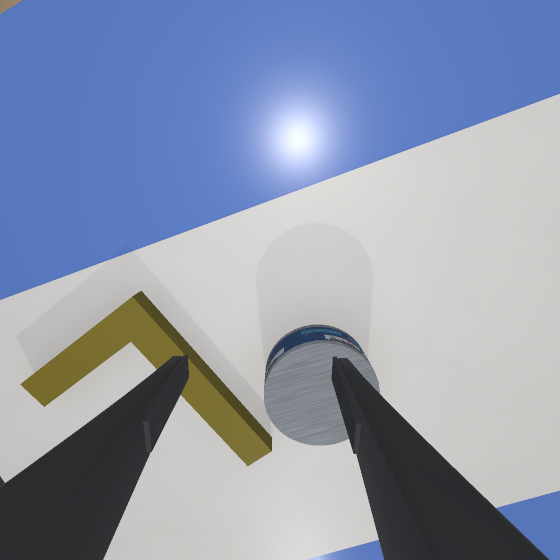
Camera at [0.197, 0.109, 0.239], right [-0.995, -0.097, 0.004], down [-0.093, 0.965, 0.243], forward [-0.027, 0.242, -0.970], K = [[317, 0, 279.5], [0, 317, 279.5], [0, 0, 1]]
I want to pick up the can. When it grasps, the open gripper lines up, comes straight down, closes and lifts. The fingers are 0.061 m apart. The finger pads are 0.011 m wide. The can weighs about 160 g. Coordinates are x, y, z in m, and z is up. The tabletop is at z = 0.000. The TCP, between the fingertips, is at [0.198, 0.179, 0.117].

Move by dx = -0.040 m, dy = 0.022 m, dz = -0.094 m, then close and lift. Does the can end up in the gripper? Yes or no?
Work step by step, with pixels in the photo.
Open fingertips: [278, 333] and [360, 334]
Their height above the table: 0.023 m
Way in: clear.
The fingers overlap it by 0.012 m from their tips.
They only catch its edge, so the first finger pushes it aside.
Answer: No
